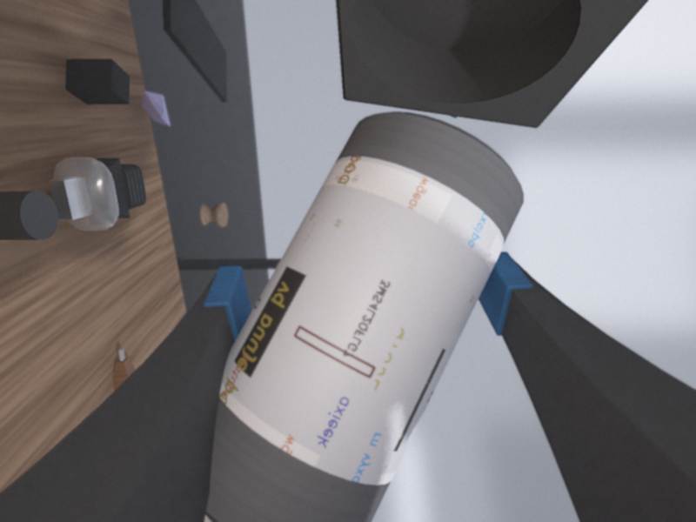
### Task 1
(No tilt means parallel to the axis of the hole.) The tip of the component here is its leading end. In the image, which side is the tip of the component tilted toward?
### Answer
Right
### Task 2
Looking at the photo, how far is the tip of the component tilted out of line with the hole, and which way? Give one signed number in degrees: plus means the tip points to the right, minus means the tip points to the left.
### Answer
18°
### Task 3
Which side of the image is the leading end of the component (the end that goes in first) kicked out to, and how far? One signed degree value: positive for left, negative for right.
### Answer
-18°
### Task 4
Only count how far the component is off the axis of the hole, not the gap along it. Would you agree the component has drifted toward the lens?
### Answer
No
